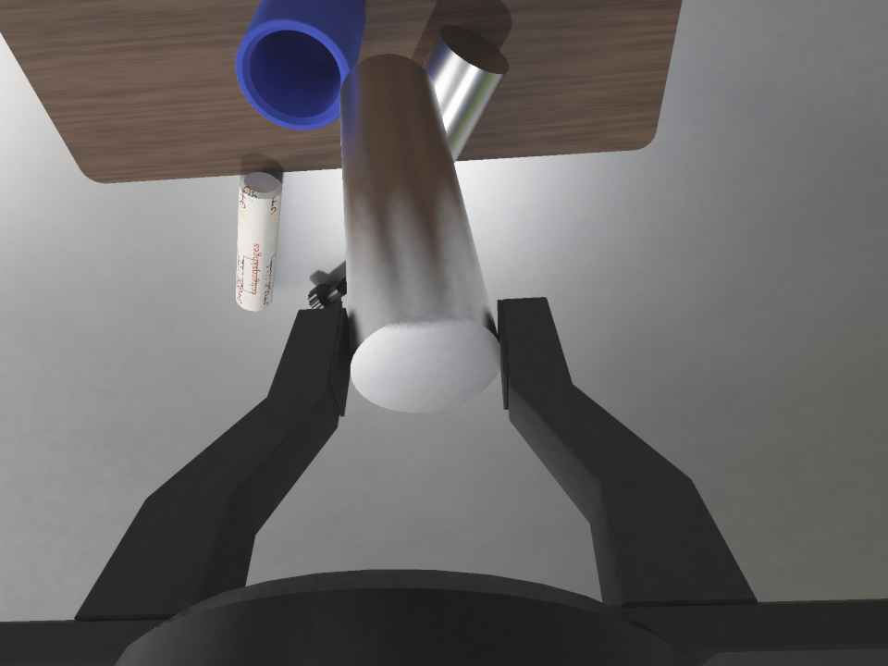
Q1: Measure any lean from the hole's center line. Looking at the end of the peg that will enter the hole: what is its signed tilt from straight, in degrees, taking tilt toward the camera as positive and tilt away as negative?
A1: -2.8°
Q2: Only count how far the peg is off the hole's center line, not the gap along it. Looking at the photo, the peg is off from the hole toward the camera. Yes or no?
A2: Yes
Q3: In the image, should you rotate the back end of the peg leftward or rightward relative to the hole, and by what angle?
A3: Leftward, 6.9°
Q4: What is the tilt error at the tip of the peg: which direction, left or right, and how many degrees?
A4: Left, 6.9°
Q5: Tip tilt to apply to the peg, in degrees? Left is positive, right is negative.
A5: -6.9°
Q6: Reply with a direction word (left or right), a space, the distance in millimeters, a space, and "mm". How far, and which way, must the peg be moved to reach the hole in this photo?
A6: left 30.6 mm
